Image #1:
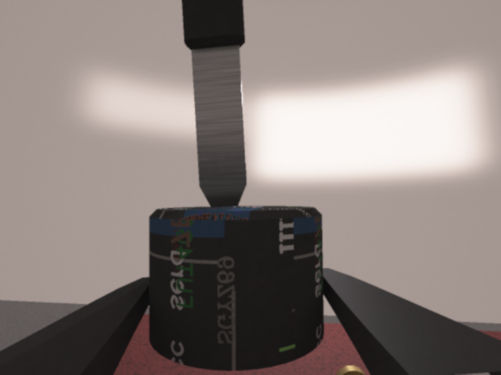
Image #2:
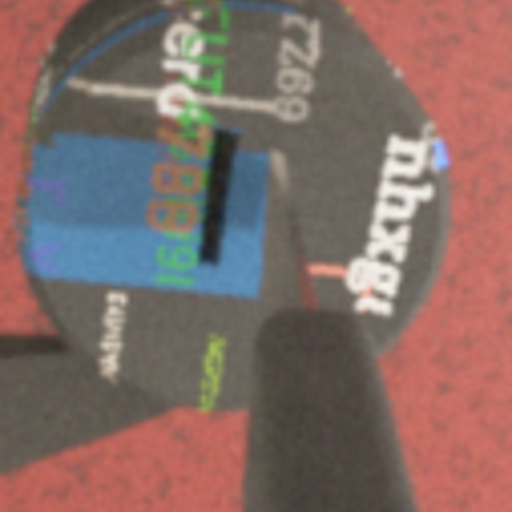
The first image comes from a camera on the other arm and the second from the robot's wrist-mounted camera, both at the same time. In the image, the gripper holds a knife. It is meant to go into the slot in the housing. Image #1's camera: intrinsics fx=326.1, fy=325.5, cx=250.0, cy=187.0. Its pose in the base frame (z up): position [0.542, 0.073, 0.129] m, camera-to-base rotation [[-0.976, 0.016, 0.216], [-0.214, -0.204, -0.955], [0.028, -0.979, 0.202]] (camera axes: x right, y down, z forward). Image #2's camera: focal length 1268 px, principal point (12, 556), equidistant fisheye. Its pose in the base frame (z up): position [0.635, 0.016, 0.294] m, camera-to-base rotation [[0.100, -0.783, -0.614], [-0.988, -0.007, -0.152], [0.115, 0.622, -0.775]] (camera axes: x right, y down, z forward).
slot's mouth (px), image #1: (222, 208)
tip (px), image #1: (224, 206)
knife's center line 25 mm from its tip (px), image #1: (220, 138)
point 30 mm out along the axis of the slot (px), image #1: (222, 122)
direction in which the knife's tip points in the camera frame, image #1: [0.06, 1.00, 0.03]
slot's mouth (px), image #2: (217, 199)
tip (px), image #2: (268, 197)
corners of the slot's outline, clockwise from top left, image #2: (214, 128), (238, 131), (218, 266), (196, 264)
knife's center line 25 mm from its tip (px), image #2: (281, 270)
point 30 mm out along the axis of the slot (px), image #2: (239, 299)
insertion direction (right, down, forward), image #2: [0.06, -0.61, 0.79]
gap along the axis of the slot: 0.4 mm
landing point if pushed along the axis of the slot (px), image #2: (267, 196)
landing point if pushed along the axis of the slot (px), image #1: (224, 207)
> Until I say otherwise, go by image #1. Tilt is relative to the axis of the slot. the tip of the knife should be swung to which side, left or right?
left
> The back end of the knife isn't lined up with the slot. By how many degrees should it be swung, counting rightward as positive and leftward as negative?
+3°
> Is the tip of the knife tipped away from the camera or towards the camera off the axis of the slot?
away
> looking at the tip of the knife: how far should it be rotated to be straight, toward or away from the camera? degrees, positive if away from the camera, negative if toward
-3°
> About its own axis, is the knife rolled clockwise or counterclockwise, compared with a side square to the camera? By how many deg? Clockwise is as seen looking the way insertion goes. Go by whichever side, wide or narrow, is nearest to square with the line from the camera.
clockwise, 10°
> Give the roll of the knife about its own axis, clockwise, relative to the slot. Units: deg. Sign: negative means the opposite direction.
-4
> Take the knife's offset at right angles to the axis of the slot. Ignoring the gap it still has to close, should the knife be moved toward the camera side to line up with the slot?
Yes
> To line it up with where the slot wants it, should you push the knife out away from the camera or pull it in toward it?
Pull in
